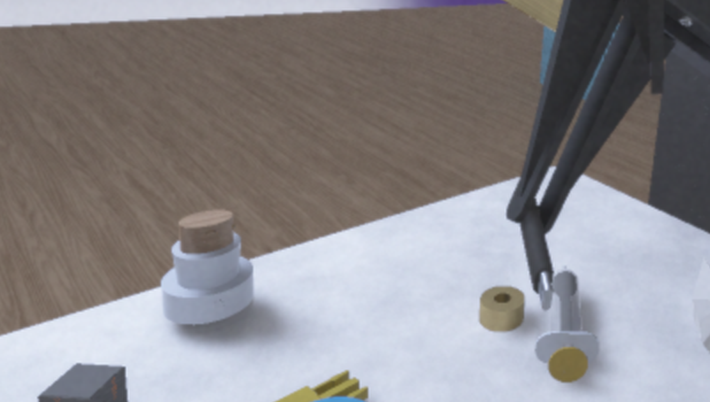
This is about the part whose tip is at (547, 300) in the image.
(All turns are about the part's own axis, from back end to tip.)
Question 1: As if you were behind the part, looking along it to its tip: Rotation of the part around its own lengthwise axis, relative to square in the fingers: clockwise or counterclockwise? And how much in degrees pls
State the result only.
clockwise, 31°

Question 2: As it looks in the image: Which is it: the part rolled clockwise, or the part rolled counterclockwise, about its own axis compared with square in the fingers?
counterclockwise

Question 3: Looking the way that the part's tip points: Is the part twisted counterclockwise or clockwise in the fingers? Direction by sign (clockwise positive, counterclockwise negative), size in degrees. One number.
31

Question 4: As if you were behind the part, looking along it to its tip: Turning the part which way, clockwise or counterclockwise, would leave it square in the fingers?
counterclockwise

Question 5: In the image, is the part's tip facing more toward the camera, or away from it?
toward
